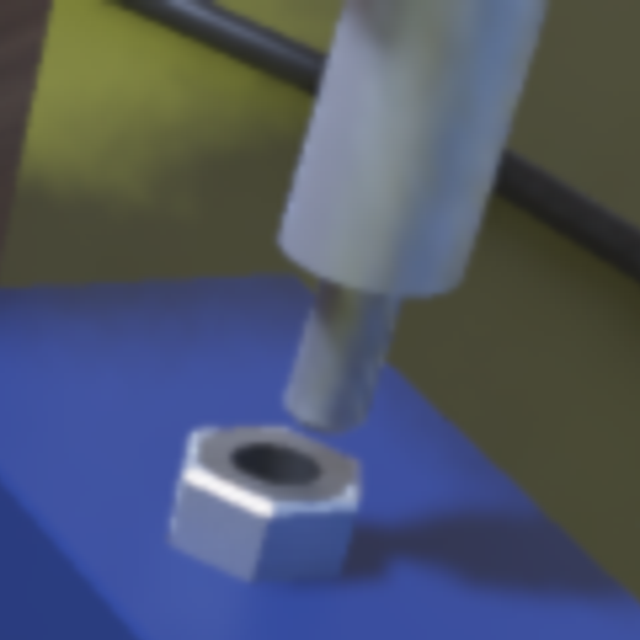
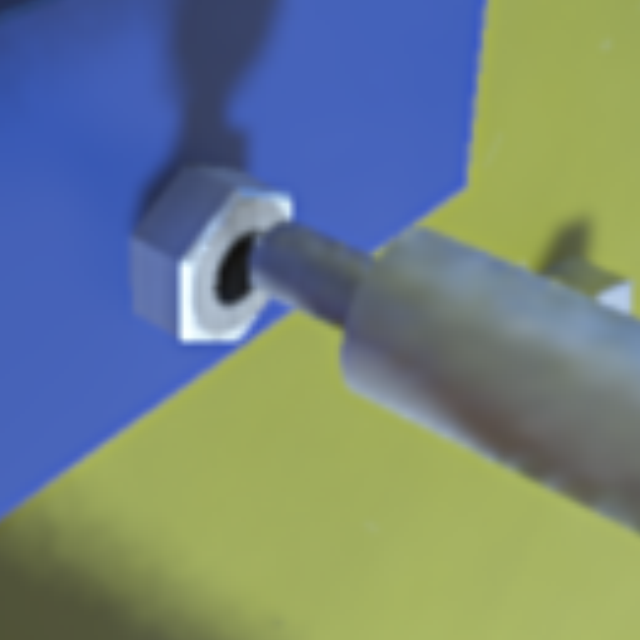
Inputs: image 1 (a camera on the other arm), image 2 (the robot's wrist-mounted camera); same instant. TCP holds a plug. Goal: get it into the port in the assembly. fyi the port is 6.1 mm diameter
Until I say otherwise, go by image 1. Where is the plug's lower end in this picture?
(322, 421)
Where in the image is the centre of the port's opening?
(275, 465)
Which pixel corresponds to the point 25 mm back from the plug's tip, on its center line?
(438, 28)
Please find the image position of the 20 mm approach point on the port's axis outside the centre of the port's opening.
(355, 158)
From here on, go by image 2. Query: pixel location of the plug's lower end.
(267, 251)
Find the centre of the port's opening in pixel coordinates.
(241, 268)
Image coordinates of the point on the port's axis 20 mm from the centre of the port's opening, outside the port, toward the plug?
(473, 386)
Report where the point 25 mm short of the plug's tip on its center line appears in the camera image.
(578, 396)
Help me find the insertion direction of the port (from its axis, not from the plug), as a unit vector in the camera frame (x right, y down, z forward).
[-0.82, -0.38, 0.43]
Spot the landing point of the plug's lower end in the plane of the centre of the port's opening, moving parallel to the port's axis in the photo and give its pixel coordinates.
(238, 236)
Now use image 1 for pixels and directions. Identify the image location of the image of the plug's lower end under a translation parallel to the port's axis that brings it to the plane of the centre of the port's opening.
(311, 460)
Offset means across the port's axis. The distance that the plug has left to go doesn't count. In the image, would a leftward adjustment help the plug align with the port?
Yes
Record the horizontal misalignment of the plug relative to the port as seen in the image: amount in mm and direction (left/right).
2 mm right
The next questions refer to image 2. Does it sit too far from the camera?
No.
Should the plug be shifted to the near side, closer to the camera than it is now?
No
